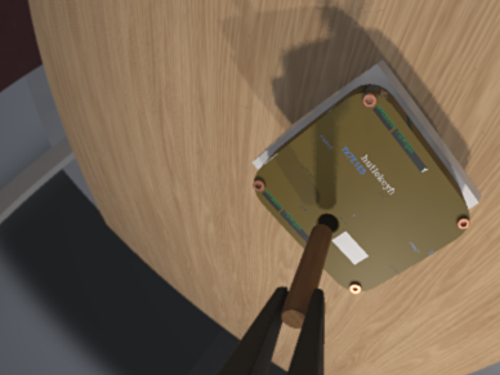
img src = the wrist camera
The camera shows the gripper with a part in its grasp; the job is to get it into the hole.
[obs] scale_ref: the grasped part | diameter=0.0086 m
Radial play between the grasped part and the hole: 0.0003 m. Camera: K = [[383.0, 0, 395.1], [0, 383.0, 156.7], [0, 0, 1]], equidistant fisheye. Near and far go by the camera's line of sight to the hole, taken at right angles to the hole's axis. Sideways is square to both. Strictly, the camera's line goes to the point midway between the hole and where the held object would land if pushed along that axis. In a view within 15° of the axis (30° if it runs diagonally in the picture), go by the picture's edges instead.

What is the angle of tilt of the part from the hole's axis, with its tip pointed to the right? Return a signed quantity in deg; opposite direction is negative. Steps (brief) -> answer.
Tip at (322, 232)
50 mm back along its center line: (295, 317)
If it were straight, that would be at (294, 318)
The difference has a component of 0.3 px to the right
At about 3.44 px/mm, that's 0.3 / 3.44 = 0.1 mm
Its tail end leans asin(0.1 / 50) = 0° that way
Answer: 0
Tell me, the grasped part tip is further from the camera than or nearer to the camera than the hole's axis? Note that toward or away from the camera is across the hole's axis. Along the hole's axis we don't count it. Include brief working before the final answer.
Tip at (322, 232), hole at (327, 223)
Gap along the axis ≈ 10.0 mm
Pushed straight in, it lands at (326, 220)
Its miss has a component of 2.1 px nearer to the camera
Scale that way ≈ 2.01 px/mm
Offset = 2.1 / 2.01 = 1.0 mm
Answer: Nearer
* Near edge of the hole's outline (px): (330, 214)
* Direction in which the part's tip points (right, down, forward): [0.00, -0.33, 0.95]
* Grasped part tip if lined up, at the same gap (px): (323, 235)
